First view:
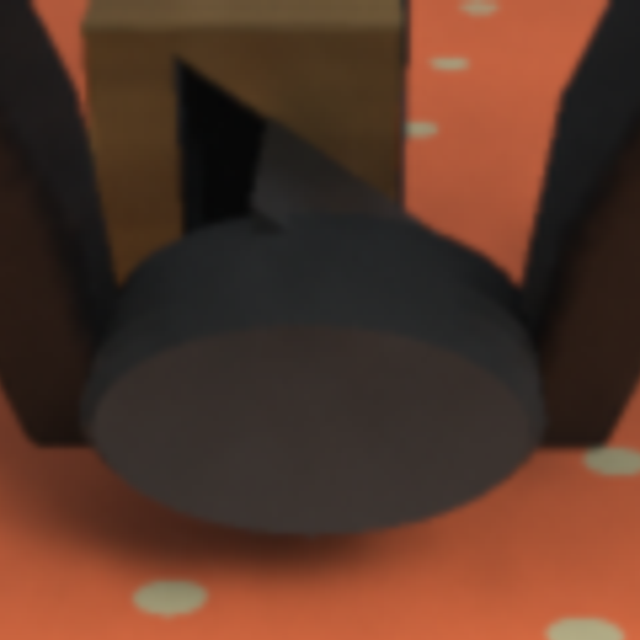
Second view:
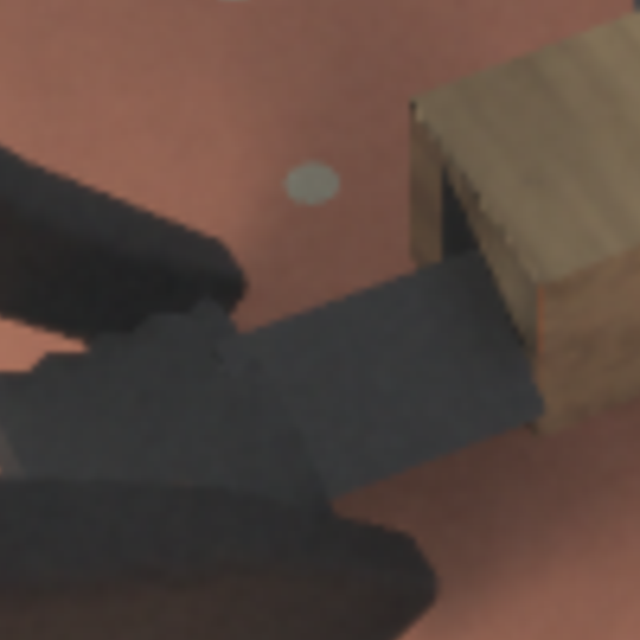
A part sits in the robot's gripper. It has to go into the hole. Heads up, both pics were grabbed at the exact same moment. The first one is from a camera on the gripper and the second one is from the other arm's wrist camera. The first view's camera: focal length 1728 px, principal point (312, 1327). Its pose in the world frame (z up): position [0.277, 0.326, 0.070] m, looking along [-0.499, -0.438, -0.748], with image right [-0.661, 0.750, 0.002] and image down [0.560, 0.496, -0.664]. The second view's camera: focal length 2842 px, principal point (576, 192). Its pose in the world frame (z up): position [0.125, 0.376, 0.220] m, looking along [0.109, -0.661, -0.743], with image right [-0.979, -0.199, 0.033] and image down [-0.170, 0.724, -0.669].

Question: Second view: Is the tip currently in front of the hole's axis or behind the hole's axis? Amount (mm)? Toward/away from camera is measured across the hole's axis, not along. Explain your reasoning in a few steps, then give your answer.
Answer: The second view: tip at (501, 340), hole at (470, 270)
The first view: tip at (327, 229), hole at (245, 191)
Let g be the gap along the axis, d the offset away from the second view's camera, and s the offset downward in the second view
s ≈ 6.8 mm
In the second view it looks -0.2 mm out along the axis: 0.95 g + 0.31 d = -0.2
In the first view it looks 1.6 mm out along the axis: 0.26 g + 0.85 d + 0.46 s = 1.6
Solving: g = 0.4 mm, d = -1.9 mm
So: 1.9 mm in front

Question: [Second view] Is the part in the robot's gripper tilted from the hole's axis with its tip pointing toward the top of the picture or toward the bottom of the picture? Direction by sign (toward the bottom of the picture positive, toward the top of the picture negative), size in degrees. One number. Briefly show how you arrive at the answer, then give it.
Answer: Tip at (501, 340)
30 mm back along its center line: (186, 459)
If it were straight, that would be at (191, 471)
The difference has a component of 12.4 px toward the top of the picture
At about 11.81 px/mm, that's 12.4 / 11.81 = 1.0 mm
Its tail end leans asin(1.0 / 30) = 2° that way, so its tip points toward the bottom of the picture
So: 2

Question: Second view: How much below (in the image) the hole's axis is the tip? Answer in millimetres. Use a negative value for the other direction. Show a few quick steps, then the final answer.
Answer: Tip at (501, 340), hole at (470, 270)
Gap along the axis ≈ 0.4 mm
Pushed straight in, it lands at (506, 339)
Its miss has a component of 76.4 px toward the bottom of the picture
Scale that way ≈ 11.26 px/mm
Offset = 76.4 / 11.26 = 6.8 mm
So: 6.8
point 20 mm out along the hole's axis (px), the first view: (237, 277)
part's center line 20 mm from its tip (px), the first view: (320, 310)
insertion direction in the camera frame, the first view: [0.00, -0.75, 0.66]
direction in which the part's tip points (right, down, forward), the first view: [0.03, -0.73, 0.68]
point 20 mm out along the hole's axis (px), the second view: (267, 353)
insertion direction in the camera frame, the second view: [0.87, -0.35, 0.35]
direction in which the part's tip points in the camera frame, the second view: [0.88, -0.32, 0.36]
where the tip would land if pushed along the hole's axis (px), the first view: (327, 227)

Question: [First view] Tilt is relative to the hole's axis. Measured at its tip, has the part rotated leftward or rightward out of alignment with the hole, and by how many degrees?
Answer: Rightward, 2°

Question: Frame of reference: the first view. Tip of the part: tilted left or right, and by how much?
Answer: Right by 2°
